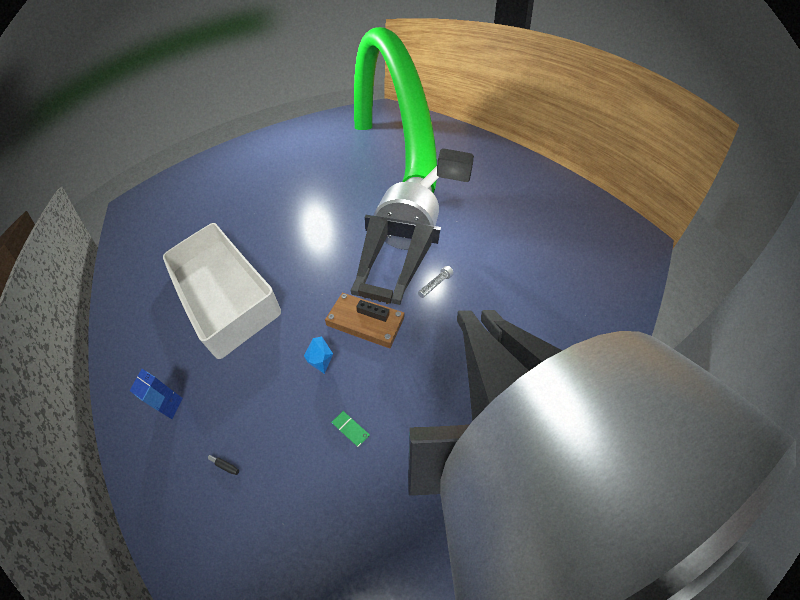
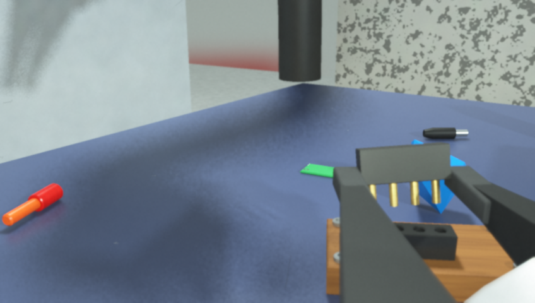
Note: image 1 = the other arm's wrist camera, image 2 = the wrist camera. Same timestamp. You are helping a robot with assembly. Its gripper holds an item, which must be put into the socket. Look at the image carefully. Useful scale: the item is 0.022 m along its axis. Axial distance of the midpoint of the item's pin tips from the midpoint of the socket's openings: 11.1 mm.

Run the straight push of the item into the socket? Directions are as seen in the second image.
No. Swing the item's top 8 deg right and 12 deg to the near side, pivoting on its leading end. Roll it 7 deg clockwise, as seen from its top. Shift the item 0.23 cm right and 0.35 cm to the far side. Then guide it straight in.
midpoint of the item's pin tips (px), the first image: (376, 299)
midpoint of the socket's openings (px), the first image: (372, 307)
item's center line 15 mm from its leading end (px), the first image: (375, 293)
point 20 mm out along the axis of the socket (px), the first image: (372, 295)
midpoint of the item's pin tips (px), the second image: (404, 205)
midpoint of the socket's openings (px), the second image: (408, 228)
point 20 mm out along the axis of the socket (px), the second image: (413, 180)
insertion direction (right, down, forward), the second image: [0.01, 0.95, 0.30]
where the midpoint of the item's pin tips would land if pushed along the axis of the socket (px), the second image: (402, 231)
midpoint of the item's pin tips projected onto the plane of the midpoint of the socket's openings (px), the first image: (376, 306)
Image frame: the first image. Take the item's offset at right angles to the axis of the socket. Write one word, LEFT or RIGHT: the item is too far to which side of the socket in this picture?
RIGHT
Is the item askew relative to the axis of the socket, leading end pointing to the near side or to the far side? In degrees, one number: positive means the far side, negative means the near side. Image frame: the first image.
14
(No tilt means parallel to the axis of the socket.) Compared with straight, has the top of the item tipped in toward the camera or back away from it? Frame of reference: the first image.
It has tipped 14 degrees in toward the camera.
